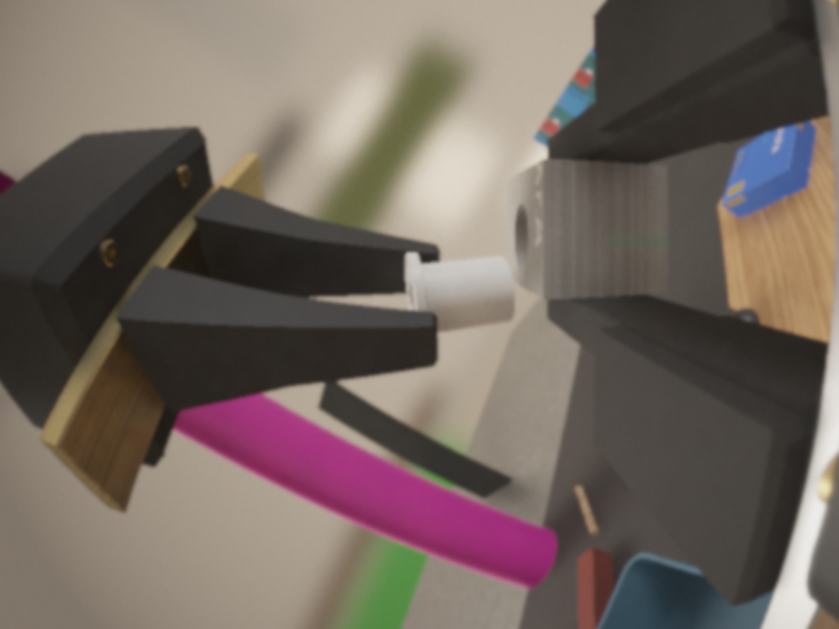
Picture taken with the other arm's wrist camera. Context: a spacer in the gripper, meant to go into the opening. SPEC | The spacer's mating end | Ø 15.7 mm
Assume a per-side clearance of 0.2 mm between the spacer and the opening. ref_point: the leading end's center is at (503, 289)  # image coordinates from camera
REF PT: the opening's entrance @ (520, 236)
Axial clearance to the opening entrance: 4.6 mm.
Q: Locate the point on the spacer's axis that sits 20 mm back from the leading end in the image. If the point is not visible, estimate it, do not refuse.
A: (419, 300)
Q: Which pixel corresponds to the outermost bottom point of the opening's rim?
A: (521, 270)
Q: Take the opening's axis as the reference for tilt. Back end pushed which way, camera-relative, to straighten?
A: Away from the camera.
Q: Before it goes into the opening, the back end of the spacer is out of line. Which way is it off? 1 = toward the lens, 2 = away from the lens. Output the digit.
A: 1
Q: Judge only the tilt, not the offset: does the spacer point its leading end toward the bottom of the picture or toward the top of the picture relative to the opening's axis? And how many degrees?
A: up, 5.2°
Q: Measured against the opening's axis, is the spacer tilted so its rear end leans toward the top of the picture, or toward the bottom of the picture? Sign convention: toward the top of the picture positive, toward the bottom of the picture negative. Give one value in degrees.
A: -5.2
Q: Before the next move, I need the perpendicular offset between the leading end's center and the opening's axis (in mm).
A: 12.5 mm
